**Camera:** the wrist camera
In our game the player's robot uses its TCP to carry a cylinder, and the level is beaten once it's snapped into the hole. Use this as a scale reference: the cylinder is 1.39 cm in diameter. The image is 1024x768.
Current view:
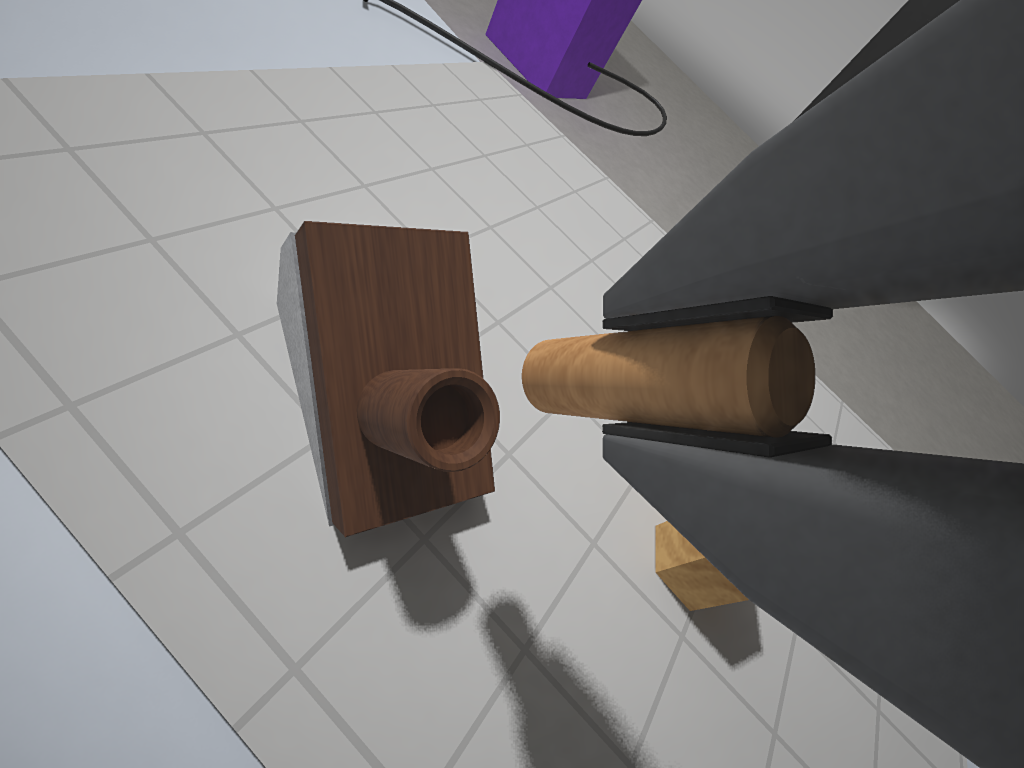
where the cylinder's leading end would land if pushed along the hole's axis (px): x=509, y=376
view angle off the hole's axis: 28°
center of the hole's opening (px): x=457, y=420
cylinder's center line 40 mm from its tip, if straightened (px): x=754, y=376

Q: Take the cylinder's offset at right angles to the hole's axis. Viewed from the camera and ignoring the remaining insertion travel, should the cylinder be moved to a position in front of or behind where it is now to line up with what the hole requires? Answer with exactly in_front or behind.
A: in_front

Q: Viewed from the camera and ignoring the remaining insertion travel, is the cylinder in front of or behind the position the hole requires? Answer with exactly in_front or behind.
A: behind
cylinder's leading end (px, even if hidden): x=546, y=376

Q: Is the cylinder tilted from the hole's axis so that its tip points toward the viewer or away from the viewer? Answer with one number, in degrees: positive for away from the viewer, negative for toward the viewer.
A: 0
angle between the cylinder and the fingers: 0°
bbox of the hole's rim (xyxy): [423, 384, 487, 455]
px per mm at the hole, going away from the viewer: 4.5
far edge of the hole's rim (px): x=487, y=421
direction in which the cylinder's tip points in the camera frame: [-0.57, -0.01, 0.82]
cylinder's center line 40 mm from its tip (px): x=754, y=376
